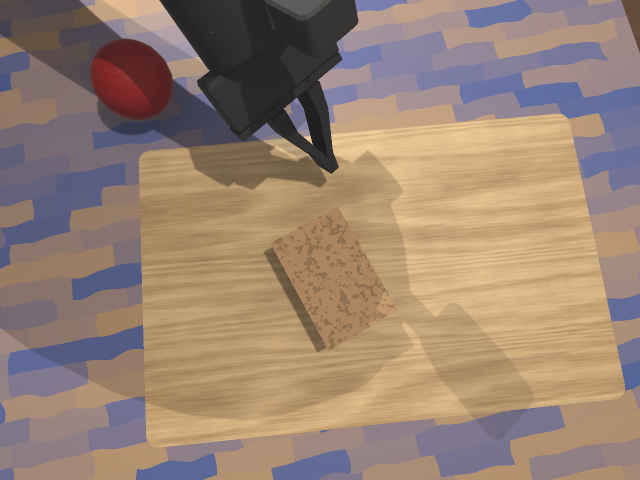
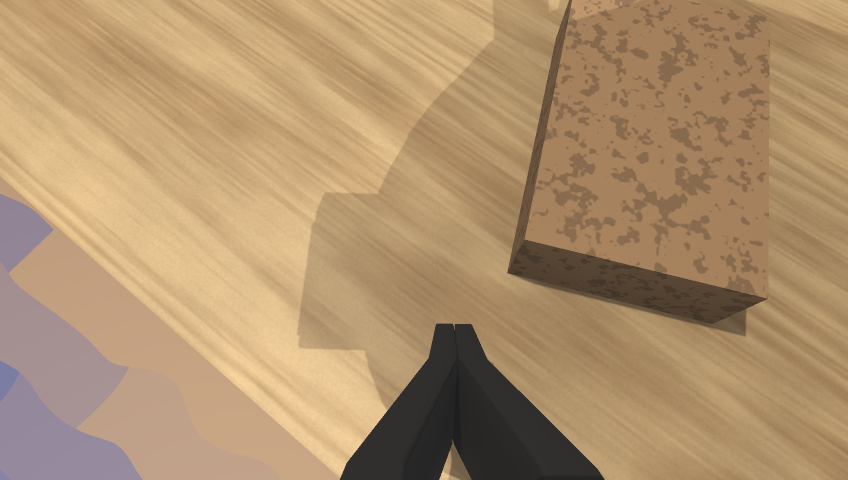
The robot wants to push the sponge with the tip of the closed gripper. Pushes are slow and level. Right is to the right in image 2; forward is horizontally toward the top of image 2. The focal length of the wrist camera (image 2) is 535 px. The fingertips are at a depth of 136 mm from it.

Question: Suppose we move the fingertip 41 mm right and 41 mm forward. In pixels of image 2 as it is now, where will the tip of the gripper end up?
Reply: (594, 218)

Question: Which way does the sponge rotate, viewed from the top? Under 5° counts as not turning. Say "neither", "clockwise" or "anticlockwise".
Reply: neither

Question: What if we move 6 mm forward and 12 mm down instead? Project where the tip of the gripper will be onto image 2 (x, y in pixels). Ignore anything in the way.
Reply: (448, 350)

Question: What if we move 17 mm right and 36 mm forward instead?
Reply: (510, 233)

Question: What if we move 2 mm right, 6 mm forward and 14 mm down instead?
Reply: (453, 351)

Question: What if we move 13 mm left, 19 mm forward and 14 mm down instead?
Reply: (401, 307)

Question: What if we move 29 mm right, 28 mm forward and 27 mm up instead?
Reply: (583, 220)
